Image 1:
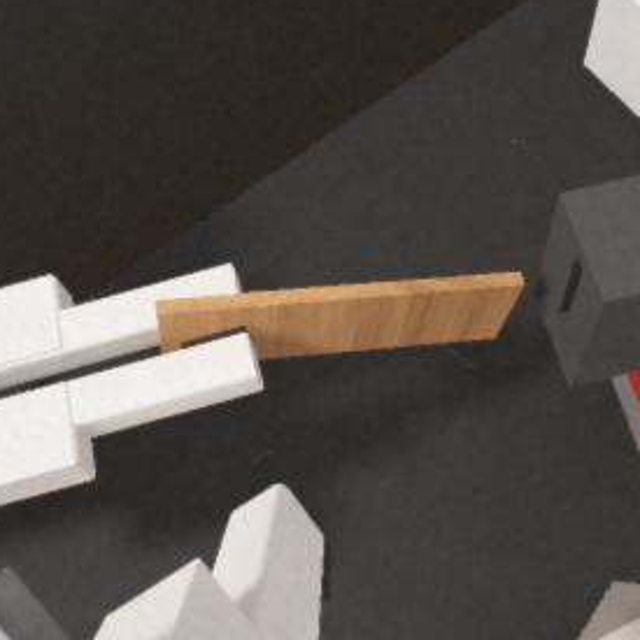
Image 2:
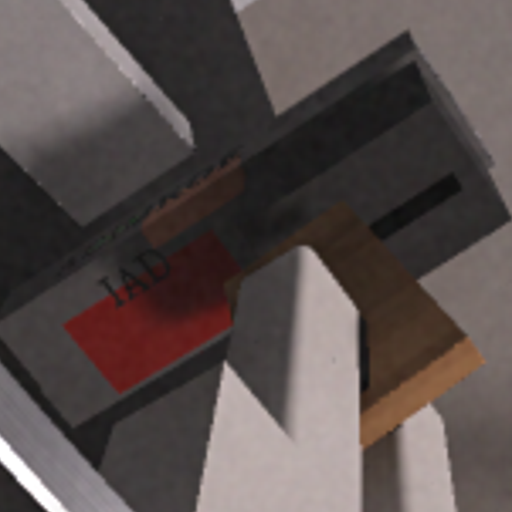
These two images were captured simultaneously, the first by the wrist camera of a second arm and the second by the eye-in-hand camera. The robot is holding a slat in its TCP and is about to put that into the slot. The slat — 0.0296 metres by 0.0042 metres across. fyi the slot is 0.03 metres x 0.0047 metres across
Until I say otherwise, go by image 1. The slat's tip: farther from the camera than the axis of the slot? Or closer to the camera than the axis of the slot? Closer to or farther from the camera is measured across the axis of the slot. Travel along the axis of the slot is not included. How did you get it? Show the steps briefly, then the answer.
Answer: Image 1: tip at (507, 306), slot at (569, 293)
Image 2: tip at (289, 249), slot at (398, 218)
Let g be the gap along the axis, d the offset away from image 1's camera, and s the offset downward in image 1
s ≈ -0.5 mm
In image 1 it looks 17.5 mm out along the axis: 0.96 g + 0.29 d = 17.5
In image 2 it looks -22.9 mm across the axis (right is positive): -1.0 d - 0.1 s = -22.9
Solving: g = 11.3 mm, d = 23.0 mm
Answer: farther
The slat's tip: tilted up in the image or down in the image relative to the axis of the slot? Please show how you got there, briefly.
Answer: Tip at (507, 306)
50 mm back along its center line: (336, 320)
If it were straight, that would be at (338, 346)
The difference has a component of 25.1 px up in the image
At about 3.57 px/mm, that's 25.1 / 3.57 = 7.0 mm
Its tail end leans asin(7.0 / 50) = 8° that way, so its tip points down in the image
Answer: down
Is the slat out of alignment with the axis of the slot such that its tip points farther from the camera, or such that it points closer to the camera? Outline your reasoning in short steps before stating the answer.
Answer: If it were straight, the slat would be seen about 77° from end-on
It's seen about 69° from end-on
Its tail end leans 77 - 69 = 8° closer to the camera, so its tip points farther from the camera
Answer: farther
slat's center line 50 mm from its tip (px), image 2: (322, 315)
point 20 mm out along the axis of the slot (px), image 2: (406, 253)
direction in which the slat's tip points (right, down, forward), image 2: [-0.15, -0.05, 0.99]
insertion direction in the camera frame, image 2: [-0.03, -0.21, 0.98]
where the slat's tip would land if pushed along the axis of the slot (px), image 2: (289, 230)
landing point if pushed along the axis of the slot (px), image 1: (545, 297)
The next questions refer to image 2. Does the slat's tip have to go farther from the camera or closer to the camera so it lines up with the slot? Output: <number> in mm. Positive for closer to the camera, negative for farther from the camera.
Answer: 0.4
